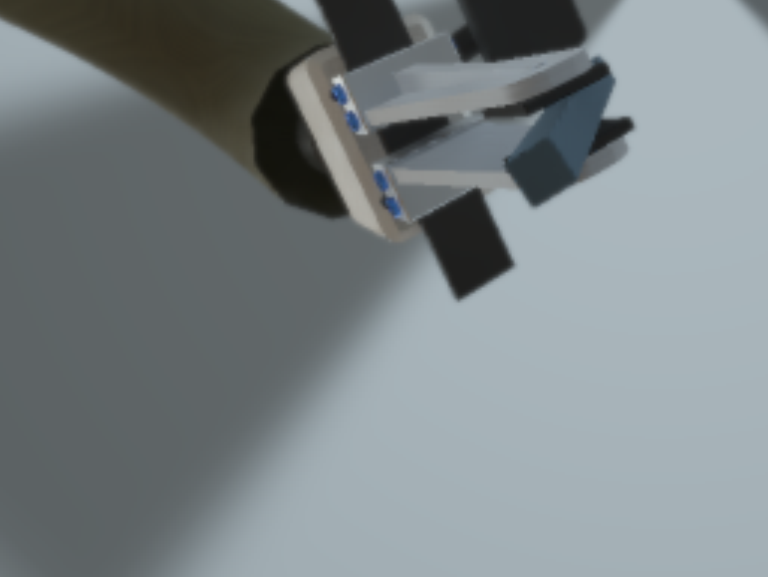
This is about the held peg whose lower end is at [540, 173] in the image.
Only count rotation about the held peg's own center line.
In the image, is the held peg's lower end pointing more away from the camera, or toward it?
toward
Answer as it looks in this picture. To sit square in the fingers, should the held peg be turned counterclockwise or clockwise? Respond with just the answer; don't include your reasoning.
clockwise
